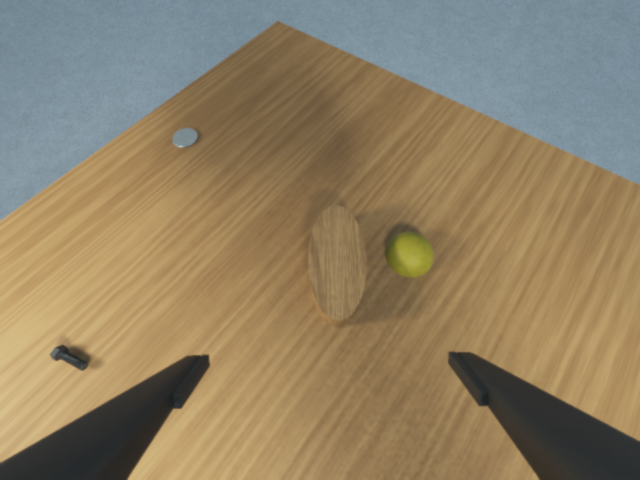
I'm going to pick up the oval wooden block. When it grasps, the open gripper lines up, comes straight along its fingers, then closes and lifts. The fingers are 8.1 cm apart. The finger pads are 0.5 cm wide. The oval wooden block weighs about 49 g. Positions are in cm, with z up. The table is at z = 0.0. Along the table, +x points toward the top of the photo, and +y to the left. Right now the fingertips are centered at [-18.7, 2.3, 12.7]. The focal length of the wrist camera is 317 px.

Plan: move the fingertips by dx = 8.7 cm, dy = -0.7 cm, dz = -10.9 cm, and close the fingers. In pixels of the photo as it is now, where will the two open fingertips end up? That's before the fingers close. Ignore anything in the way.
[284, 255] and [389, 253]

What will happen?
It's held firmly, and lifts cleanly.

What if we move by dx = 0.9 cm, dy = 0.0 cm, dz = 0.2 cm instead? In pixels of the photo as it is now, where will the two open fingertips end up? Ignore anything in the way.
[211, 332] and [445, 329]

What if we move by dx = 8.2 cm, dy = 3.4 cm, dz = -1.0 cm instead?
[173, 183] and [339, 180]

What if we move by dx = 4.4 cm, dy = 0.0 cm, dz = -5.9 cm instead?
[256, 289] and [399, 287]

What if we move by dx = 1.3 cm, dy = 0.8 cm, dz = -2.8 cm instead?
[217, 335] and [401, 333]

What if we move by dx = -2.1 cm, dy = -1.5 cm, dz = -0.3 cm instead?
[248, 430] and [502, 428]

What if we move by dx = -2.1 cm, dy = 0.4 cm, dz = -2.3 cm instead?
[211, 426] and [426, 425]

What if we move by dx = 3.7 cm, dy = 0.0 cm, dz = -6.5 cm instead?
[257, 304] and [398, 302]

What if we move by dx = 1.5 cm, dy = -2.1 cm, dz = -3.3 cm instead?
[285, 331] and [464, 329]
